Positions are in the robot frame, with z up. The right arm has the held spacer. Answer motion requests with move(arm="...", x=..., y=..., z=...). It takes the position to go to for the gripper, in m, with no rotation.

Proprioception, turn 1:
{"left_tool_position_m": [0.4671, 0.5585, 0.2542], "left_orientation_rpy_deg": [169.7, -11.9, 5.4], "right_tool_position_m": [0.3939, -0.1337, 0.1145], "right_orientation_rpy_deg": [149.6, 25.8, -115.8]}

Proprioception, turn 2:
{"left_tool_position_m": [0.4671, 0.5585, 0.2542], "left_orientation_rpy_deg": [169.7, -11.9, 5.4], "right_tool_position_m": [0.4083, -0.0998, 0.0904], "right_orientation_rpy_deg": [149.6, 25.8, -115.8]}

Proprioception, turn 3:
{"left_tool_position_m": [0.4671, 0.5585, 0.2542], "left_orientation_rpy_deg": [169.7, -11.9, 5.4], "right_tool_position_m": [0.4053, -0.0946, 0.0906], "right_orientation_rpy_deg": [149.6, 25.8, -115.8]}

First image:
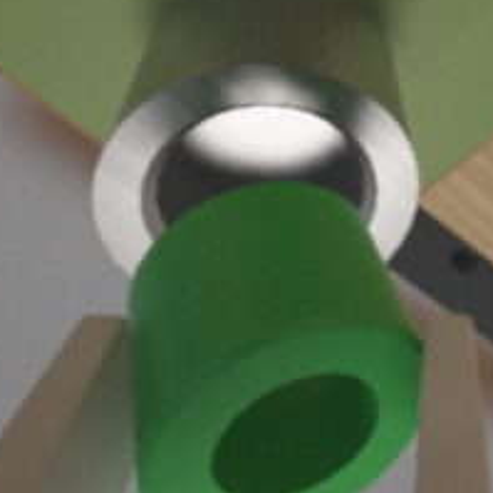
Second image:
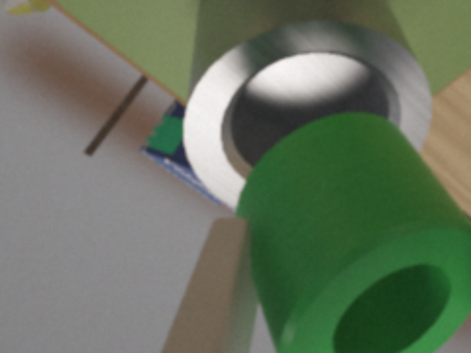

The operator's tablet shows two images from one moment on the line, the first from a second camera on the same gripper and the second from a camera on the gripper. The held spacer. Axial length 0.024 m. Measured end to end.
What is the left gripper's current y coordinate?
0.5585 m
